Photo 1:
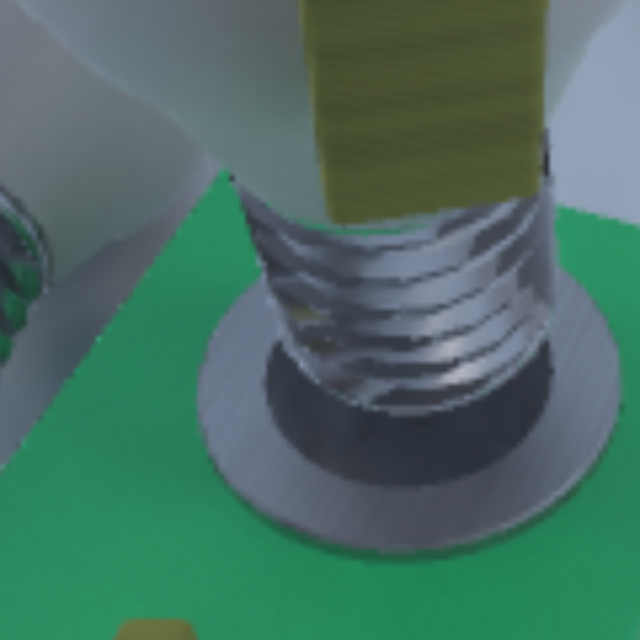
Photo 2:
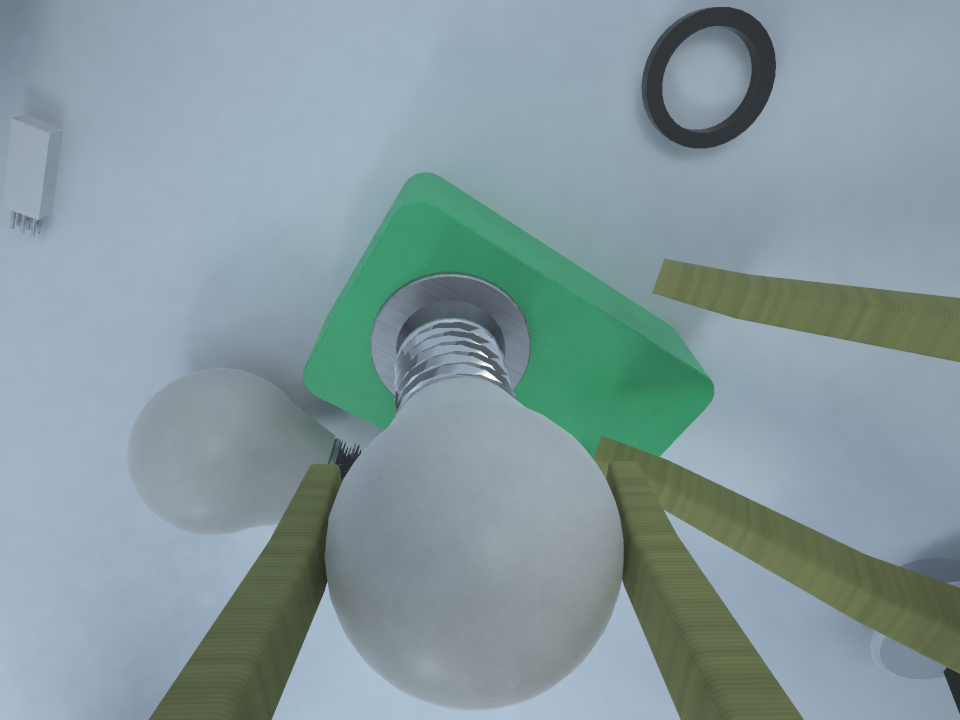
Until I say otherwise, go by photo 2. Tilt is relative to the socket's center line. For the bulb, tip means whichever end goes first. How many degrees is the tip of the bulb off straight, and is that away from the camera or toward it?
3°, toward the camera
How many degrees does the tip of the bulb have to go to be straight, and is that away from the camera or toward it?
3°, away from the camera
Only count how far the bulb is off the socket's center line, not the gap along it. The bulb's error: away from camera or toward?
Toward the camera.
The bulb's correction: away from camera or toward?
Away from the camera.
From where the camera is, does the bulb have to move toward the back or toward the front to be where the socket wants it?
back
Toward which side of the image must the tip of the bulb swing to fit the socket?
Right
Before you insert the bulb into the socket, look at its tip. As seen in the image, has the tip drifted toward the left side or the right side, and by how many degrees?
The left side, 5 degrees
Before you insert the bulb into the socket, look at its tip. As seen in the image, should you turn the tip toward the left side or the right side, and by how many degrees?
The right side, 5 degrees
